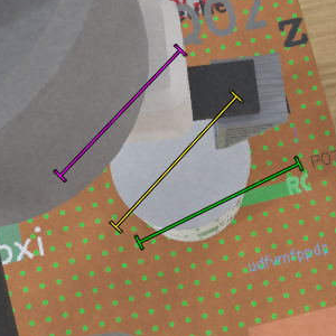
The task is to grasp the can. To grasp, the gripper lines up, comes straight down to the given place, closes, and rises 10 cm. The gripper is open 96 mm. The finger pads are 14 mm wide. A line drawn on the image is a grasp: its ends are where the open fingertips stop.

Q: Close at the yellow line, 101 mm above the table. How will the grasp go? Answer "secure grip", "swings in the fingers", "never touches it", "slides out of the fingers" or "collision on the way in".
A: secure grip
